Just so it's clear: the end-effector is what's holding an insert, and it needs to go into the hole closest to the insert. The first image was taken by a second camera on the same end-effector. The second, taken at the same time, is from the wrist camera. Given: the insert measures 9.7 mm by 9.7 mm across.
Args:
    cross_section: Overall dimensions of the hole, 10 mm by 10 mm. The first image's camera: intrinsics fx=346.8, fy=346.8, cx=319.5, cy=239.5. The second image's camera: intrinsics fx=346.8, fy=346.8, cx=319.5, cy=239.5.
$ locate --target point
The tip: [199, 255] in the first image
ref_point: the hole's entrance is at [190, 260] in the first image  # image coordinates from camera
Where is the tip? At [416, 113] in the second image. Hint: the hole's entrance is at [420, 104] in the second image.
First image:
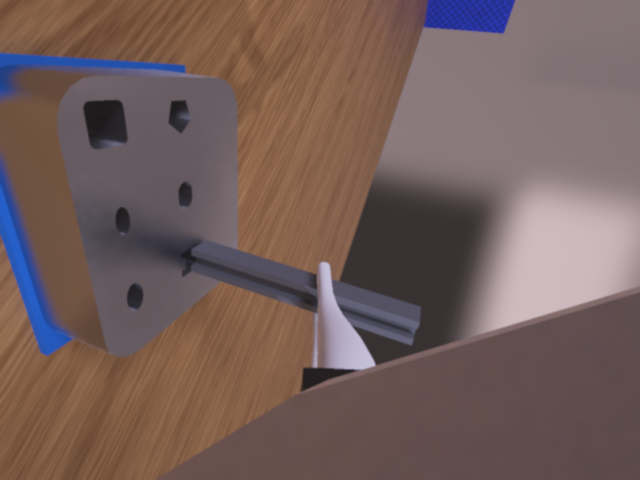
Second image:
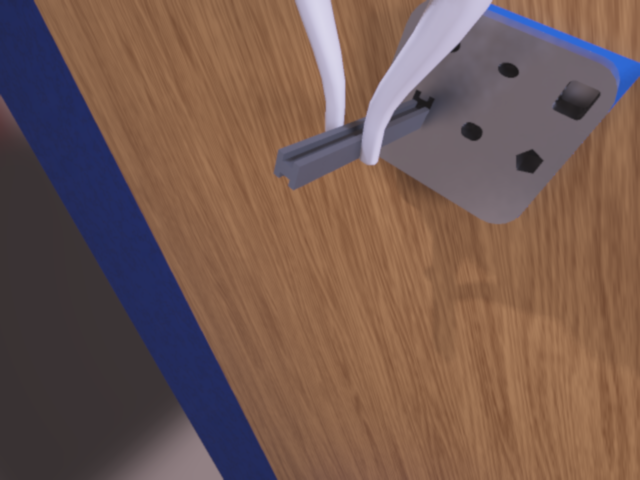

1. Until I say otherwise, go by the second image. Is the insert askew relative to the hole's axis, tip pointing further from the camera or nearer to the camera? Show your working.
Tip at [416, 113]
50 mm back along its center line: [353, 141]
If it were straight, that would be at [360, 140]
The difference has a component of 7.7 px further from the camera
At about 2.19 px/mm, that's 7.7 / 2.19 = 3.5 mm
Its rear end leans asin(3.5 / 50) = 4° that way, so its tip points nearer to the camera
So: nearer

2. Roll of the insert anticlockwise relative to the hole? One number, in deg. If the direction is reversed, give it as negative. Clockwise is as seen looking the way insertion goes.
-3

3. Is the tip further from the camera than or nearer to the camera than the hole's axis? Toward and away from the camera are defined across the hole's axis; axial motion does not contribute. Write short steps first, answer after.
The second image: tip at [416, 113], hole at [420, 104]
The first image: tip at [199, 255], hole at [190, 260]
Let g be the gap along the axis, d the offset away from the second image's camera, and s the offset downward in the second image
s ≈ 3.1 mm
In the second image it looks 3.0 mm out along the axis: 0.42 g + 0.91 d - 0.02 s = 3.0
In the first image it looks 2.4 mm out along the axis: 0.83 g + 0.56 d + 0.05 s = 2.4
Solving: g = 0.6 mm, d = 3.1 mm
So: further

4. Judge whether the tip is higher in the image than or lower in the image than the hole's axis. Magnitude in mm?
3.1 mm lower
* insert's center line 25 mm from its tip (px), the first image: [256, 273]
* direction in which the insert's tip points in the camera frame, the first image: [-0.94, -0.27, 0.20]
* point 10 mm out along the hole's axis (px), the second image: [411, 108]
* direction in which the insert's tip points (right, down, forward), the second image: [0.66, -0.43, 0.62]
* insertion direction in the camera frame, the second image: [0.61, -0.44, 0.66]
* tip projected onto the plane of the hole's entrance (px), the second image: [417, 113]
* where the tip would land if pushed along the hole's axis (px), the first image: [197, 254]
